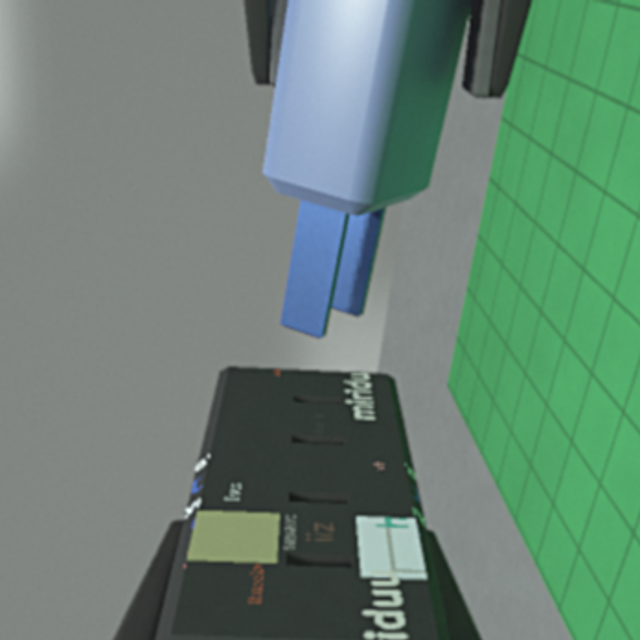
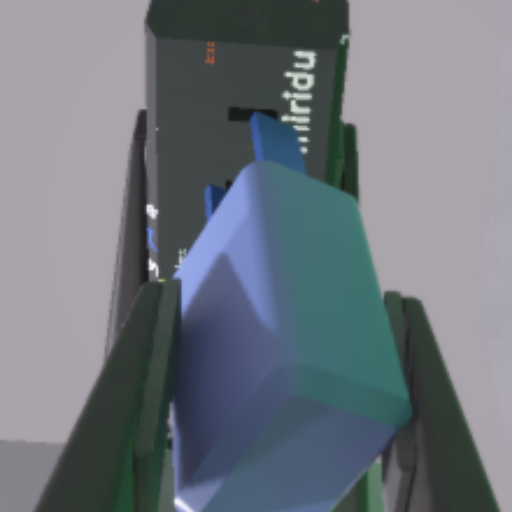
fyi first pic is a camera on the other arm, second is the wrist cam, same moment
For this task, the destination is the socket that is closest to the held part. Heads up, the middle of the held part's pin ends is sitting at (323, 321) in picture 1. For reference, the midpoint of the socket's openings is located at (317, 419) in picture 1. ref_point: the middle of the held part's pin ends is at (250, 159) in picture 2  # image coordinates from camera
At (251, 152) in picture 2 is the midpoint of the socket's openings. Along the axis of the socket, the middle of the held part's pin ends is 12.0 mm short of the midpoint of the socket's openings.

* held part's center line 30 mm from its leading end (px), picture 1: (366, 94)
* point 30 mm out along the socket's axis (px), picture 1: (329, 200)
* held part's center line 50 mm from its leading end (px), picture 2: (289, 442)
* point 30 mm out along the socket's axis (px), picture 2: (238, 284)
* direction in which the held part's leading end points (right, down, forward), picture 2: [-0.12, -0.60, 0.79]
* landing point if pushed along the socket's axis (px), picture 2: (254, 113)
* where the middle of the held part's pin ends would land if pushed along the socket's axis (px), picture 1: (318, 398)

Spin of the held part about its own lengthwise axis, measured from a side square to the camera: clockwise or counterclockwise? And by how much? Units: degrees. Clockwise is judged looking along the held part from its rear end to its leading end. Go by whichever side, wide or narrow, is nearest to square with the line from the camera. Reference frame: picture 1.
clockwise, 22°

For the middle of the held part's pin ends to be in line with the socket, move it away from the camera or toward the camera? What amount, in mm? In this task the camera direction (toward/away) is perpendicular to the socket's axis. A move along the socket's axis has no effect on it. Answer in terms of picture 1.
toward, 6.8 mm

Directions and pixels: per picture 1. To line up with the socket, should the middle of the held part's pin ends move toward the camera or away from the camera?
toward

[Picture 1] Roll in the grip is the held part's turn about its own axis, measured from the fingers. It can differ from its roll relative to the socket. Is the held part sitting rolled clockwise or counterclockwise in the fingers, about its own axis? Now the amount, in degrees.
clockwise, 27°

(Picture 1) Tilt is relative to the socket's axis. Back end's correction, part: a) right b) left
b

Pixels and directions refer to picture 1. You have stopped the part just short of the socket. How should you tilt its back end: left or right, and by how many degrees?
Left, 7°

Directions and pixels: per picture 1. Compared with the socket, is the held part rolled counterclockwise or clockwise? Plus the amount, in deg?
clockwise, 27°

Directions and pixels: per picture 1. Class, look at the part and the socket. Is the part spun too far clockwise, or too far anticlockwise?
clockwise
